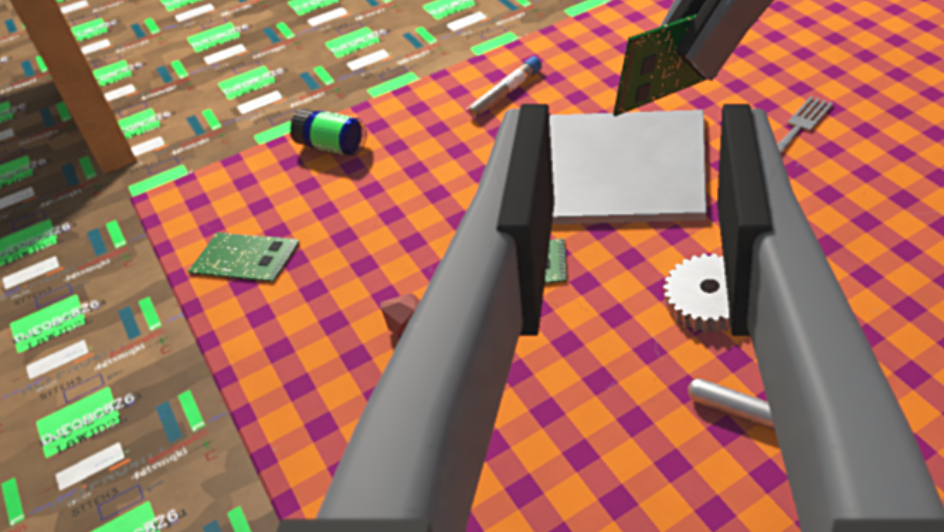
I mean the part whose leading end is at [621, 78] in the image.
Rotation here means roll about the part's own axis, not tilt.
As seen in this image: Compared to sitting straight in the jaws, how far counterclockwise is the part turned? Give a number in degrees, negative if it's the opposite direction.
-10
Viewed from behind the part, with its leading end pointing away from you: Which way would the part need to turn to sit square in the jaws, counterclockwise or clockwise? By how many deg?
10 degrees clockwise
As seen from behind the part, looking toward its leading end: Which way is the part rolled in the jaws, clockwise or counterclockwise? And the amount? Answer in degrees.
10 degrees counterclockwise
